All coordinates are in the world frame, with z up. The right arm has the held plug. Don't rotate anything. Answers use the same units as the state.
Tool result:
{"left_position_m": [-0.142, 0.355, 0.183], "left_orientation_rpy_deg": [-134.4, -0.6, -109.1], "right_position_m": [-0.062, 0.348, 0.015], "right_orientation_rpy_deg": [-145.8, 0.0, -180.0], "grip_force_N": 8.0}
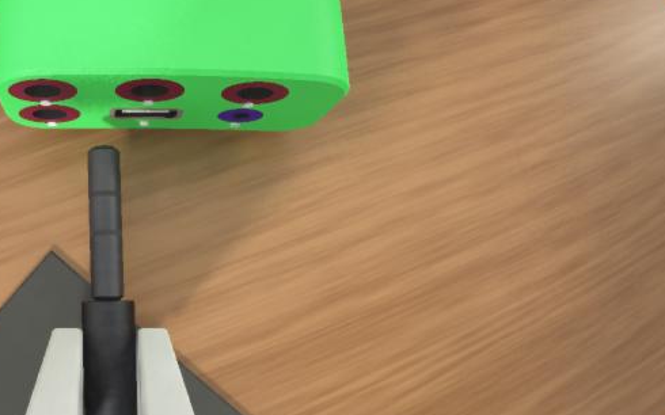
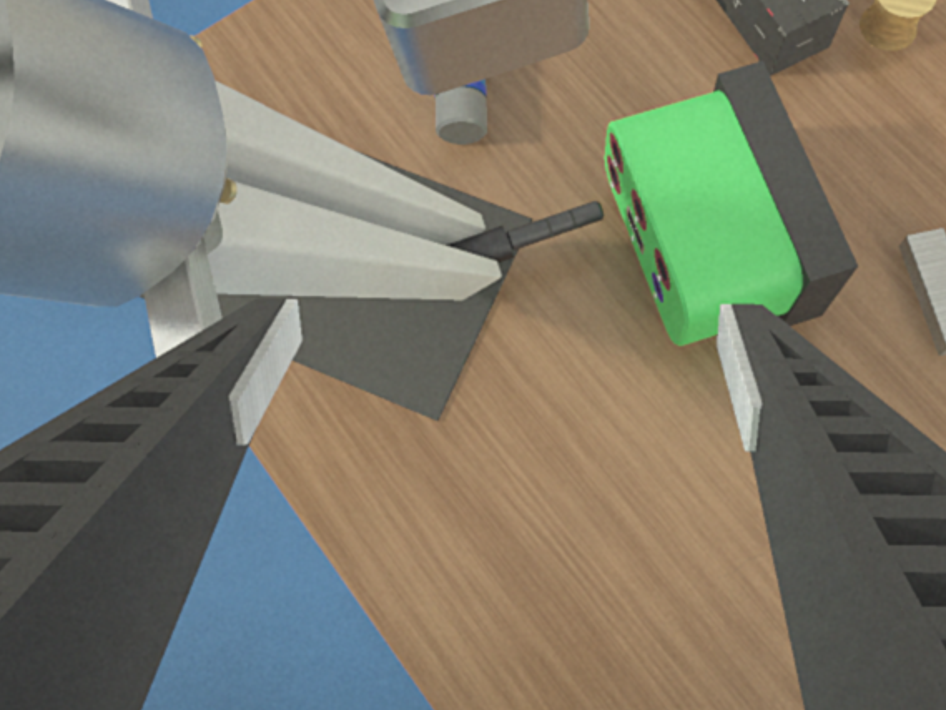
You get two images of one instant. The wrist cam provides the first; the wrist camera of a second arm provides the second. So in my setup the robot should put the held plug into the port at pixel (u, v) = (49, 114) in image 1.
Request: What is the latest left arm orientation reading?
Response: [-134.4, -0.6, -109.1]
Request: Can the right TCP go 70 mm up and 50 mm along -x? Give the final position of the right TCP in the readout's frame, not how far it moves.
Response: [-0.112, 0.348, 0.085]
